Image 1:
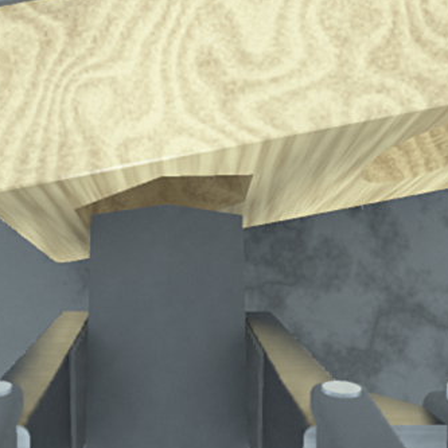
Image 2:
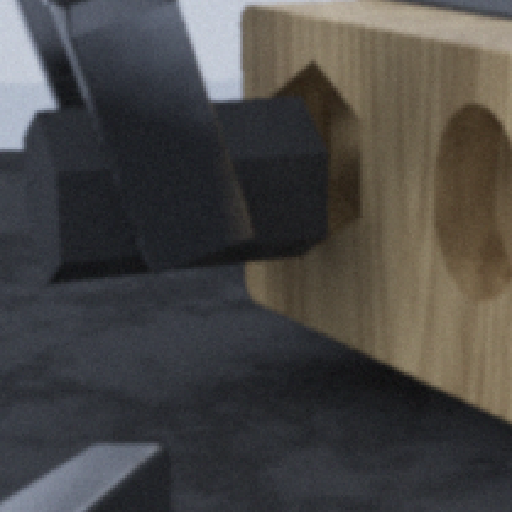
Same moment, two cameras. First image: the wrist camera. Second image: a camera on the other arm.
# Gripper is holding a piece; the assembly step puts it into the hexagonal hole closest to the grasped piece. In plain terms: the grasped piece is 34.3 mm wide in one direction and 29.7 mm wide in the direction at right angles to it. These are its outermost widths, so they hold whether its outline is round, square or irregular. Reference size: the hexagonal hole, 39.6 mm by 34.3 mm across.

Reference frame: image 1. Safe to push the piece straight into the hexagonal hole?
Not yet. Tilt the piece's back end 11° right, pivoting on its tip. Twist it 2° counterclockwise, as seen from its back end. Move the piece 4.6 mm closer to the camera. Then push it straight in.
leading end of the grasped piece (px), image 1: [166, 224]
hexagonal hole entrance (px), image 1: [165, 205]
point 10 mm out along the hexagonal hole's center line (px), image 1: [175, 252]
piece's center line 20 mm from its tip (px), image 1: [166, 321]
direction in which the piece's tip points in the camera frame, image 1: [0.00, -0.98, 0.19]
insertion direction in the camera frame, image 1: [-0.19, -0.96, 0.20]
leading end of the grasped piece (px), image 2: [301, 177]
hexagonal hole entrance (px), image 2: [314, 154]
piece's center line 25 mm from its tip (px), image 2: [182, 187]
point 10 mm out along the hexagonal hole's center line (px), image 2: [272, 160]
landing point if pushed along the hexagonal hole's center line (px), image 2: [313, 176]
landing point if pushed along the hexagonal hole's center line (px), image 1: [164, 211]
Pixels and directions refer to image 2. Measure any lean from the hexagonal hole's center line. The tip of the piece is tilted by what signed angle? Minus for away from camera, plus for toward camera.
+10°
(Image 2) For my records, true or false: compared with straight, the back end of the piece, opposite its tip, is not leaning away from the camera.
False
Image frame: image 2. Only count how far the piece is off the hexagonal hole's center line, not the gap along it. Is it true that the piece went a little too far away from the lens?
Yes
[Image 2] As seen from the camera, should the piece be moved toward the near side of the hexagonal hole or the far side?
near
